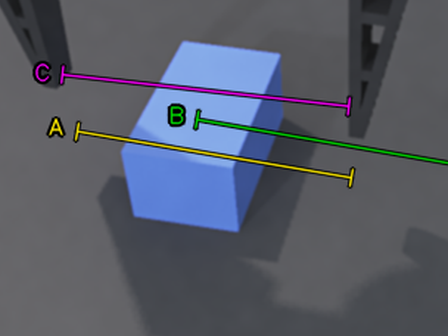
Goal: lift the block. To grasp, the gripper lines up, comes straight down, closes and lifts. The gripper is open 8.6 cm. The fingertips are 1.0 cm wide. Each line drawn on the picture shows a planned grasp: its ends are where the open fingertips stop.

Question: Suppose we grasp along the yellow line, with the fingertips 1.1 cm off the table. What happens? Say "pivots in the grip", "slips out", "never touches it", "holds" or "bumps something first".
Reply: holds
